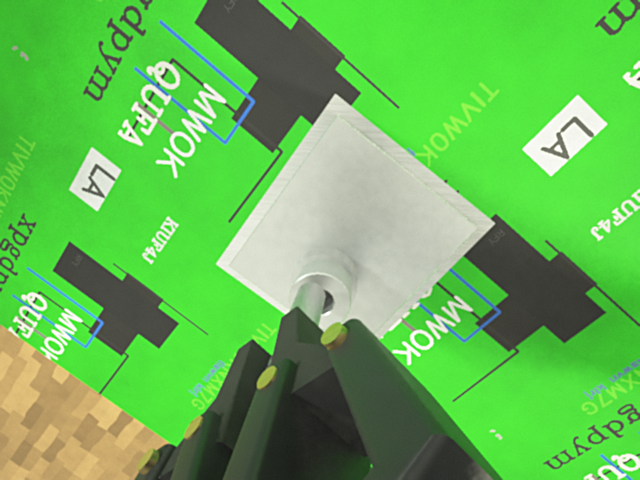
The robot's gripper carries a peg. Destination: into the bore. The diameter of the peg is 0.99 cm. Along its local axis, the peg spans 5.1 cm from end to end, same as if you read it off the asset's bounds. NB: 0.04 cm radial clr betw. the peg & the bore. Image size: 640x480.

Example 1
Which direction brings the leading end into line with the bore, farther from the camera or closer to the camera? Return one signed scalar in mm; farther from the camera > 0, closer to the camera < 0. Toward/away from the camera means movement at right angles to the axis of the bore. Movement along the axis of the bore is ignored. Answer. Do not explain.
5.5
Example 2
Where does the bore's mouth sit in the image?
(319, 302)
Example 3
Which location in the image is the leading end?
(311, 293)
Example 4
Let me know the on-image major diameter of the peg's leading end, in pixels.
20
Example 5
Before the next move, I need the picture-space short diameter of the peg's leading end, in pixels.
18
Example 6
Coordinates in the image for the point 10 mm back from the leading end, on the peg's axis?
(307, 306)
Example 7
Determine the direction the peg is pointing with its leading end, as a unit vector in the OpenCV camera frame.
[0.12, -0.32, 0.94]
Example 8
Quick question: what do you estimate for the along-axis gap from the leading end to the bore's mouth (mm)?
5.3
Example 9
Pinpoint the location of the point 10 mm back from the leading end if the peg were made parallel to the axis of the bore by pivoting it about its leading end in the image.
(307, 306)
